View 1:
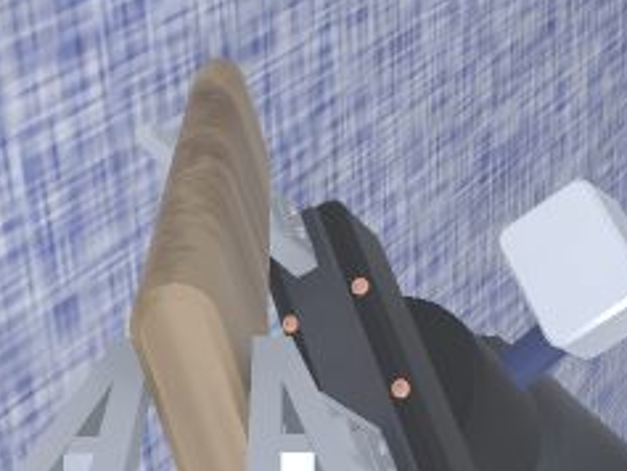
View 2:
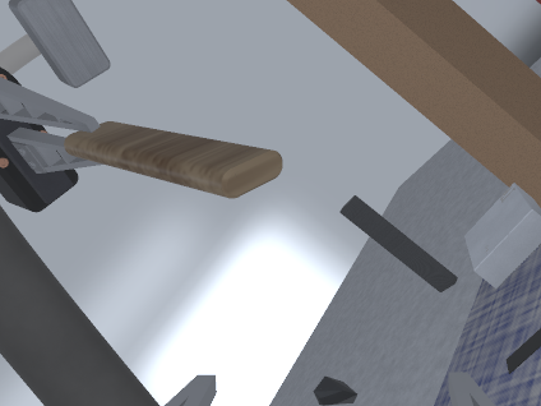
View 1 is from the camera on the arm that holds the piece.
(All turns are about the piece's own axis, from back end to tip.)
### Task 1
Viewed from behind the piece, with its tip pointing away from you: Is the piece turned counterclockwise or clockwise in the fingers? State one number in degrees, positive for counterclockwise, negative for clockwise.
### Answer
16
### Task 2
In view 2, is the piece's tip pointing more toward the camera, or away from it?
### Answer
toward
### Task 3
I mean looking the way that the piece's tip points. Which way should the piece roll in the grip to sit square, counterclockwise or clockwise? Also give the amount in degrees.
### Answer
clockwise, 16°
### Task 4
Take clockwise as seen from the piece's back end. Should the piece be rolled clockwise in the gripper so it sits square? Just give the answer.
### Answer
yes
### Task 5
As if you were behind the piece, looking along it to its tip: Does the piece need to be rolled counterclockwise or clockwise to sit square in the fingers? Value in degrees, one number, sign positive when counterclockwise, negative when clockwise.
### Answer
-16
